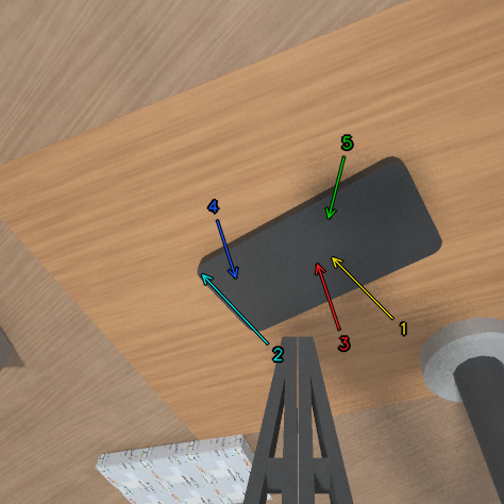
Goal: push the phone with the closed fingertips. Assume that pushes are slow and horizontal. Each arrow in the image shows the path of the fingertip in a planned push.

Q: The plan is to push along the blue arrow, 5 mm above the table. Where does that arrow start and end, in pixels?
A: From [217, 220] to [235, 277]

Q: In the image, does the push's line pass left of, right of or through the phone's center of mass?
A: Left of it

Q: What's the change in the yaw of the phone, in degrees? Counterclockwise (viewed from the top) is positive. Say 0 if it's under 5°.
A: 17
